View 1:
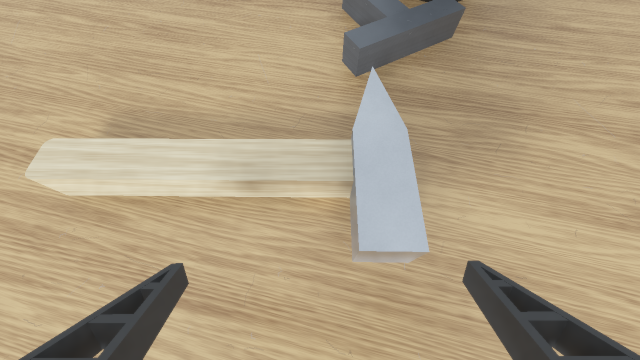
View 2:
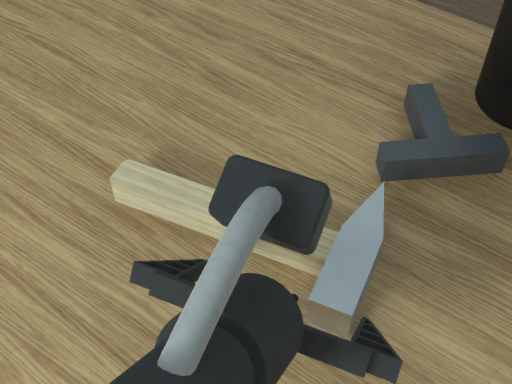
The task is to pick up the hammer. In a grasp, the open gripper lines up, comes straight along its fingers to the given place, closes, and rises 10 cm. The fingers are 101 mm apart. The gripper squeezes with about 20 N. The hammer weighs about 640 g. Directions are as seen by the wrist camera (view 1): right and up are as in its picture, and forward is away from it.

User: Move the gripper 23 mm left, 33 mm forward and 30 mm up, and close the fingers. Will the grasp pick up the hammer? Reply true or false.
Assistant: false
